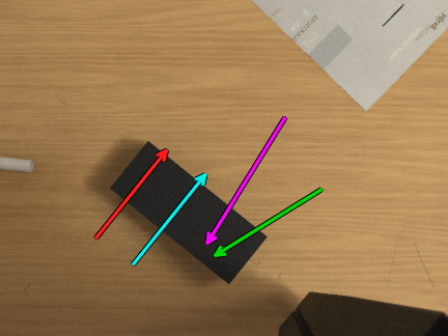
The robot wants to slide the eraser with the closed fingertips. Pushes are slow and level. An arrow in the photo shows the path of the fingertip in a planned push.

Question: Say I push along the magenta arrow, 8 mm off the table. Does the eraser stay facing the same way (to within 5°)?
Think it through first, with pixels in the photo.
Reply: The push goes from (284, 118) to (207, 242).
In the photo, it goes mostly down.
The center of mass is at (188, 211).
The push's line passes right of the center of mass.
Pushing down, right of the center of mass, turns it clockwise.
Answer: No.
